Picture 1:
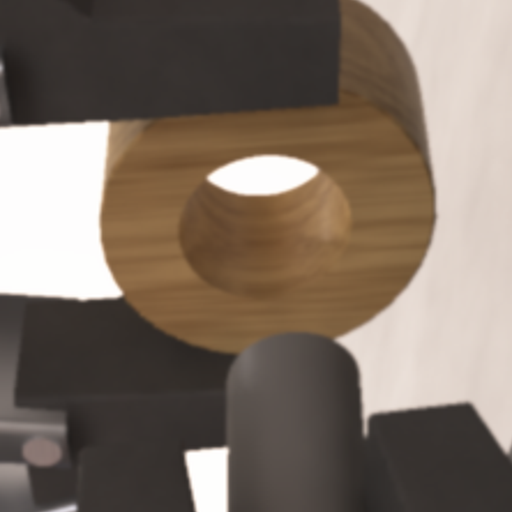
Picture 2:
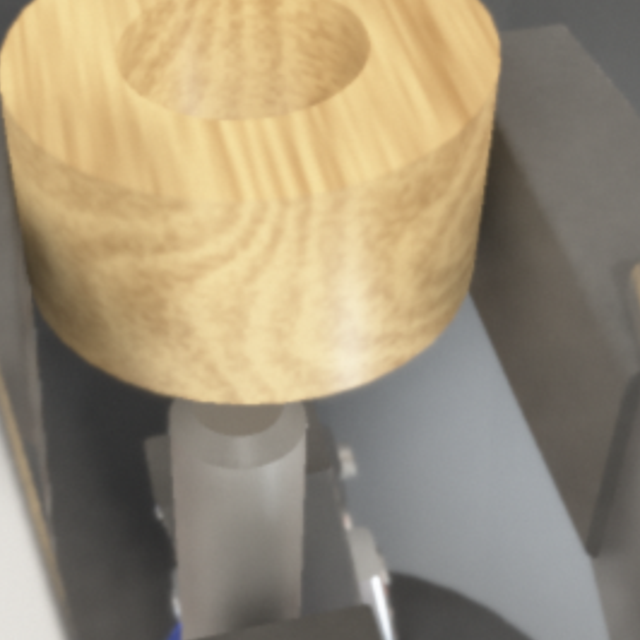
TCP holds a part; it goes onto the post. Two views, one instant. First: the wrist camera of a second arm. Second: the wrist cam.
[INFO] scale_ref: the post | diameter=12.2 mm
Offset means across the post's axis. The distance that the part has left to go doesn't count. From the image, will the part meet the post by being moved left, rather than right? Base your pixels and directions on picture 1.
No
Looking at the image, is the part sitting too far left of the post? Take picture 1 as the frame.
Yes
